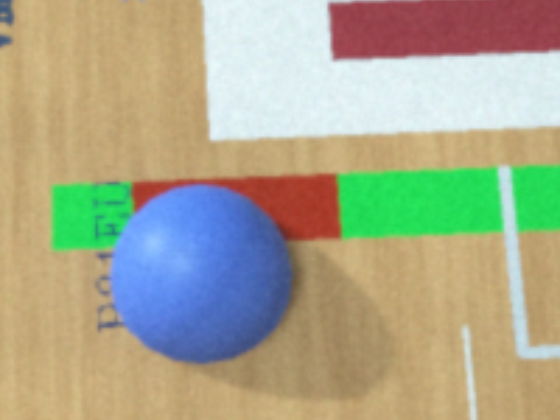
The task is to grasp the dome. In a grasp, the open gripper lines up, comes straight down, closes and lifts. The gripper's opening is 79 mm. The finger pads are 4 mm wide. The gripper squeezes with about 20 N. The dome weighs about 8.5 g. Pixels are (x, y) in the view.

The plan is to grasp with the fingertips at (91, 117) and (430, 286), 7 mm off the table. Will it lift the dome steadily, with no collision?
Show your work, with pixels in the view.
Way in: clear.
The fingers overlap it by 3 mm from their tips.
They only catch its edge, so the first finger pushes it aside.
Answer: No.
